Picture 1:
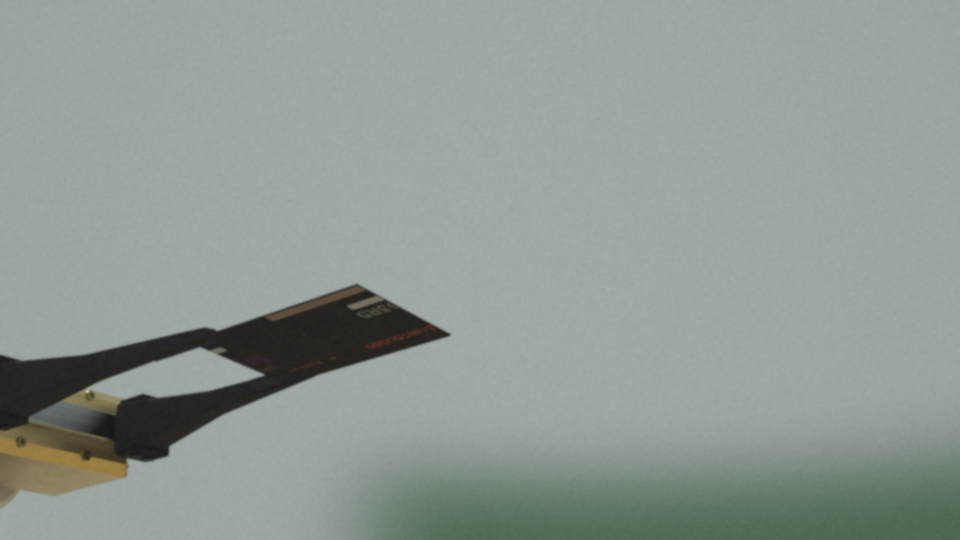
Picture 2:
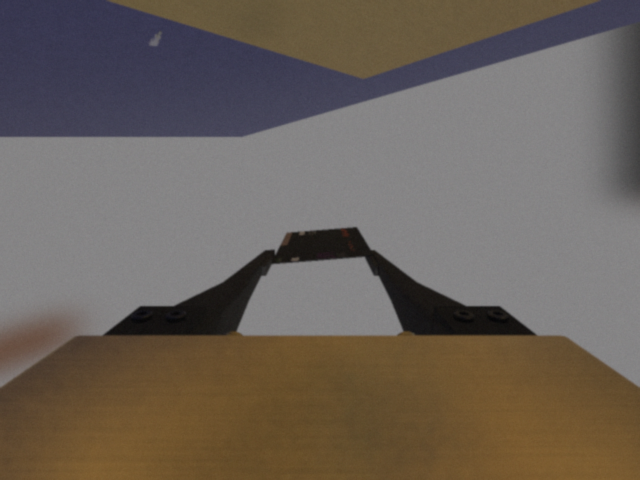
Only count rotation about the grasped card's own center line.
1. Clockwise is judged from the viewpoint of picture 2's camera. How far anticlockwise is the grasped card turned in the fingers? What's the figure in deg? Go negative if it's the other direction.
+4.7
